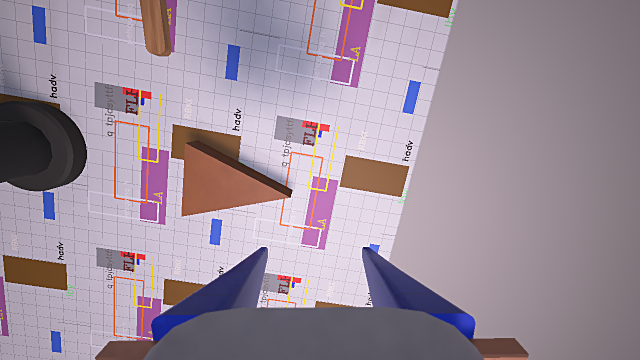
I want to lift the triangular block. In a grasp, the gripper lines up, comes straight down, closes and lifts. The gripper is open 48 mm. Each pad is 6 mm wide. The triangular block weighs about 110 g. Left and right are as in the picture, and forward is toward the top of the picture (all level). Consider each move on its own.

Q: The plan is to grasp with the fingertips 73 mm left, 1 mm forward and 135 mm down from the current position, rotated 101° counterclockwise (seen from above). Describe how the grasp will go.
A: The fingers miss it, and close on air.

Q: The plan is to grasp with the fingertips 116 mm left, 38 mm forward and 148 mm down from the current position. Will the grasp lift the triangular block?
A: No.

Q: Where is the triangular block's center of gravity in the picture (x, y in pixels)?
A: (224, 183)

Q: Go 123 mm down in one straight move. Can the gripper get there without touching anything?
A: Yes.

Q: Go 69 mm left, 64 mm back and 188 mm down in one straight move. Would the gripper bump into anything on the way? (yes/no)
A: yes
